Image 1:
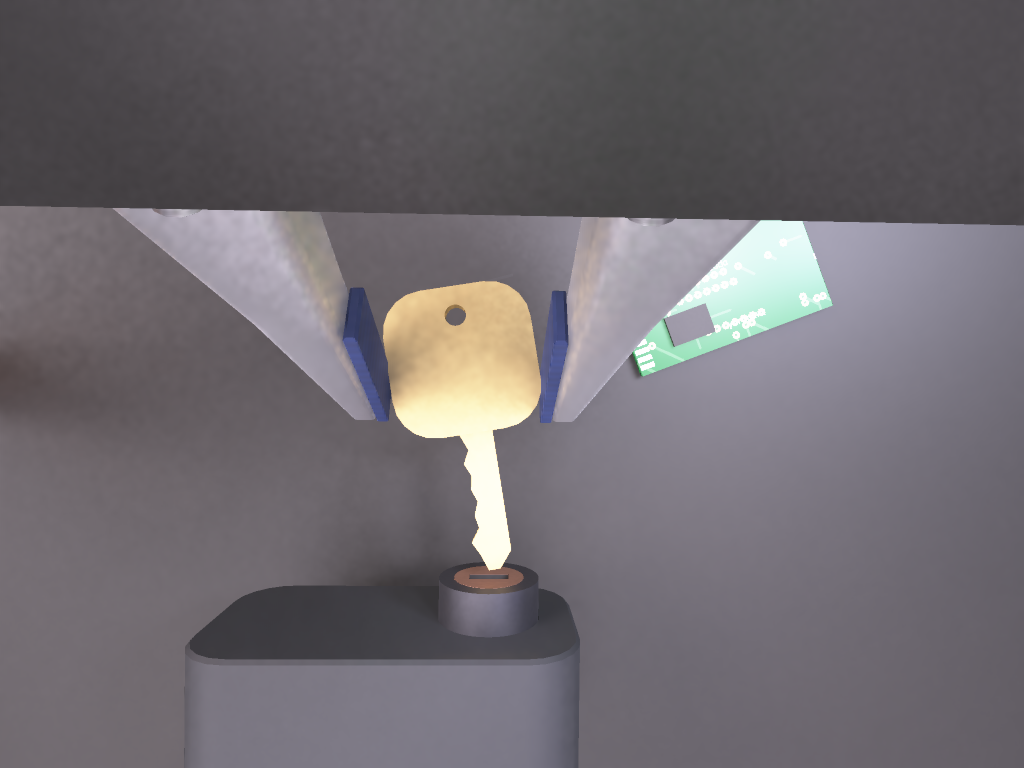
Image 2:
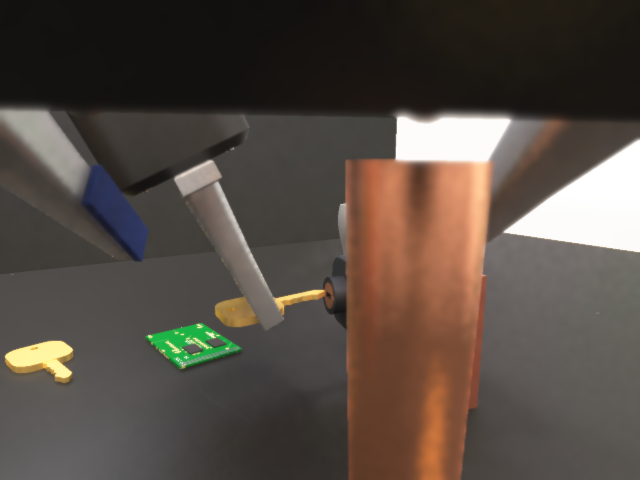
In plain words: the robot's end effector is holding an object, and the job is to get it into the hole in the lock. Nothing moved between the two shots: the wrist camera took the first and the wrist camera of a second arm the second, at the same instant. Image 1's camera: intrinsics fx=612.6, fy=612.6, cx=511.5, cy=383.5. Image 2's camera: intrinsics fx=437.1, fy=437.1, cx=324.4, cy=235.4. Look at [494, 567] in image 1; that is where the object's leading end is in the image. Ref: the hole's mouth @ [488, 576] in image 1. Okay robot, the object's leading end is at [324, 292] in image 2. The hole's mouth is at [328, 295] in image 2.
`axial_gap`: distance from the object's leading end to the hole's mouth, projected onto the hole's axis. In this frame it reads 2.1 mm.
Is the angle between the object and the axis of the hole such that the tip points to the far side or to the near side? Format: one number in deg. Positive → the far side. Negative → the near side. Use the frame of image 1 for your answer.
-4
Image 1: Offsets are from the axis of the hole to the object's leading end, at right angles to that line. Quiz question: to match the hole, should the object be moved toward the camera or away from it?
Away from it
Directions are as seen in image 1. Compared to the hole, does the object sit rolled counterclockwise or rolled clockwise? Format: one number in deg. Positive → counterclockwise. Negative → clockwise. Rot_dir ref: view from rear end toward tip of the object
0
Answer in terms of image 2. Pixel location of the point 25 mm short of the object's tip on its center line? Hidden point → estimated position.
[277, 303]
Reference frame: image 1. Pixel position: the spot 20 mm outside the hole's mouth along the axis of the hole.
[490, 470]
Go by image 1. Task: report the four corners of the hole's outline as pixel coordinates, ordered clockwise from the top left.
[469, 574], [508, 574], [508, 579], [469, 579]
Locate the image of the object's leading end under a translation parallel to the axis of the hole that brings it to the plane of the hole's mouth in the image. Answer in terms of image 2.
[328, 292]
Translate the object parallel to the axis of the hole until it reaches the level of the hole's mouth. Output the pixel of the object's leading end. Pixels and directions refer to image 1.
[494, 579]
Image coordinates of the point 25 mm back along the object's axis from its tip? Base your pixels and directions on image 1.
[474, 433]
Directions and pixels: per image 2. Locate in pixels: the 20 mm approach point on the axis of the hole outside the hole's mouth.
[289, 299]
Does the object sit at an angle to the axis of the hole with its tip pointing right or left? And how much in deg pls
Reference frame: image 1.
10° right
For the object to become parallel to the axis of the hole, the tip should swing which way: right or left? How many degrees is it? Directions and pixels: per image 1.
10° left
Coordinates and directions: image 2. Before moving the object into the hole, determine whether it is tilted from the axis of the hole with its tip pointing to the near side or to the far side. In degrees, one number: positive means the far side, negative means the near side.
8
